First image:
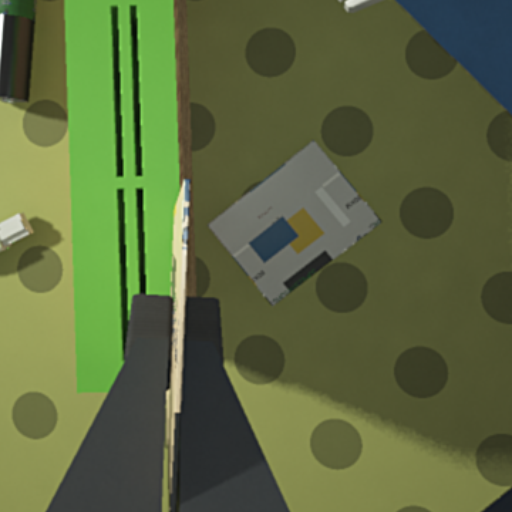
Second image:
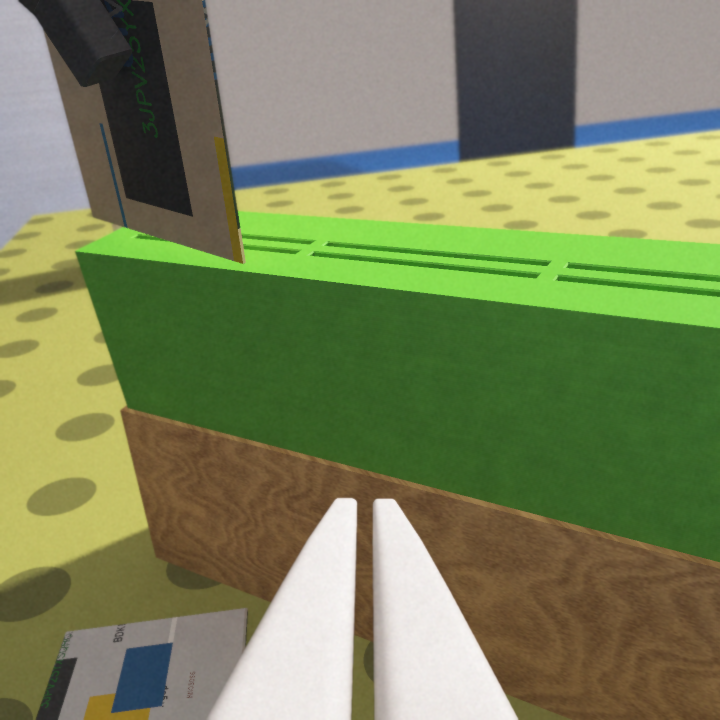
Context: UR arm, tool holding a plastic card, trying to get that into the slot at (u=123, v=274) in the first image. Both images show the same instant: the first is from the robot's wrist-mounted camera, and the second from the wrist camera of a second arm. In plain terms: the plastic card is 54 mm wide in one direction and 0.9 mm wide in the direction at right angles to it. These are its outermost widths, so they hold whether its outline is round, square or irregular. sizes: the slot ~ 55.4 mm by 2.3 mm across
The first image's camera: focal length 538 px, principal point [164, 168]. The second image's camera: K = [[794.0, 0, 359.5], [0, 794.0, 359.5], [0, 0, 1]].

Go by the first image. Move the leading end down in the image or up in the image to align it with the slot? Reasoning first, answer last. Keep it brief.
Leading end at [172, 294], slot at [123, 274]
Gap along the axis ≈ 4.4 mm
Pushed straight in, it lands at [172, 291]
Its miss has a component of 16.4 px down in the image
Scale that way ≈ 3.11 px/mm
Offset = 16.4 / 3.11 = 5.3 mm
=> up

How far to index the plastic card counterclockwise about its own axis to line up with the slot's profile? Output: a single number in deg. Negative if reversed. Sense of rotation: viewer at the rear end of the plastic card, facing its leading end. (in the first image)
5

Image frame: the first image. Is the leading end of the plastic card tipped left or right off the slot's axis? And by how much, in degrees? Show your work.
Leading end at [172, 294]
50 mm back along its center line: [175, 318]
If it were straight, that would be at [169, 345]
The difference has a component of 6.0 px right
At about 4.53 px/mm, that's 6.0 / 4.53 = 1.3 mm
Its rear end leans asin(1.3 / 50) = 1° that way, so its leading end points left
=> left, 1 degree

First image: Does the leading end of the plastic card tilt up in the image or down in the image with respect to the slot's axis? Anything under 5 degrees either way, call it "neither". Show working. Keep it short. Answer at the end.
Leading end at [172, 294]
50 mm back along its center line: [175, 318]
If it were straight, that would be at [169, 345]
The difference has a component of 27.0 px up in the image
At about 4.55 px/mm, that's 27.0 / 4.55 = 5.9 mm
Its rear end leans asin(5.9 / 50) = 7° that way, so its leading end points down in the image
=> down
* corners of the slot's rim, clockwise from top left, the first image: [117, 189], [124, 189], [129, 360], [122, 360]
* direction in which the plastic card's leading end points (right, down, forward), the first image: [0.00, 0.13, 0.99]
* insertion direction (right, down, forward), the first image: [0.03, 0.01, 1.00]
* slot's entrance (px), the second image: [225, 234]
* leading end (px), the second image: [164, 239]
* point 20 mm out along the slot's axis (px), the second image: [207, 158]
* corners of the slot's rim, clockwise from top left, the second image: [147, 229], [153, 226], [314, 240], [309, 243]
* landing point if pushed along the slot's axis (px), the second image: [168, 255]

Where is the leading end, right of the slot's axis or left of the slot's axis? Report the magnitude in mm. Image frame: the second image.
left, 15.2 mm
